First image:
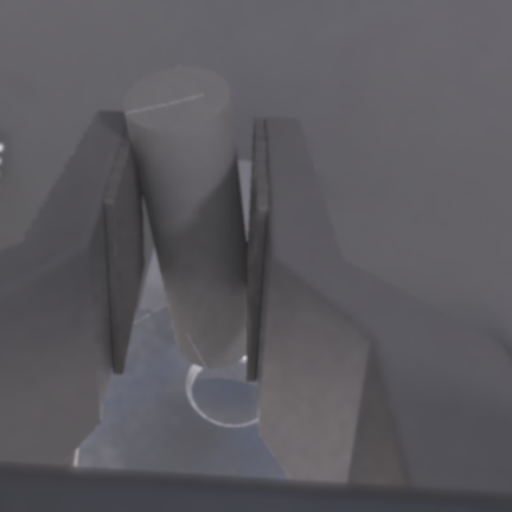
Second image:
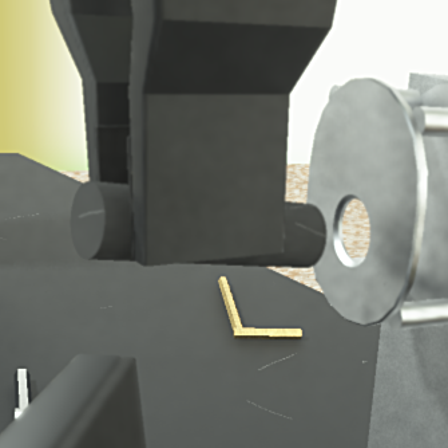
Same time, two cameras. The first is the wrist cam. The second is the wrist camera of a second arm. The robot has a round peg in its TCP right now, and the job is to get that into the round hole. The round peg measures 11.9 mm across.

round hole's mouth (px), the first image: (231, 385)
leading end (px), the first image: (215, 331)
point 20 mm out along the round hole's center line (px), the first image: (239, 287)
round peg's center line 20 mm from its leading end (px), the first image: (199, 235)
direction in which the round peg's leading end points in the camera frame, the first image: [0.11, 0.82, 0.56]
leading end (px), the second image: (306, 236)
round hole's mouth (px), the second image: (351, 230)
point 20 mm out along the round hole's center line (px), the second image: (255, 234)
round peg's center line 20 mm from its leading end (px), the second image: (212, 229)
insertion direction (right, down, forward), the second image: [0.83, -0.09, 0.55]
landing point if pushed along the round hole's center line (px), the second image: (358, 233)
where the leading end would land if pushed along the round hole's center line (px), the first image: (212, 383)
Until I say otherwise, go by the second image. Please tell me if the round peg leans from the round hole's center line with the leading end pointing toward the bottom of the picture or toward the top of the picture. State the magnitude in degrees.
5.1 deg down
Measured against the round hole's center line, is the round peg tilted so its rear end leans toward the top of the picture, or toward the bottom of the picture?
up
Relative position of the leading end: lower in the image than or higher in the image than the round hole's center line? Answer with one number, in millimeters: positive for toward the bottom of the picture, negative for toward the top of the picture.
0.7
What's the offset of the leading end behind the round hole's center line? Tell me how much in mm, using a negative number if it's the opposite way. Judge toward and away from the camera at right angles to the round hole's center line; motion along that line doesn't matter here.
-2.8
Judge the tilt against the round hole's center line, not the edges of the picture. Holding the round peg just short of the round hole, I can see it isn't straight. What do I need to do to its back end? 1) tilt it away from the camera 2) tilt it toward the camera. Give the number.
1
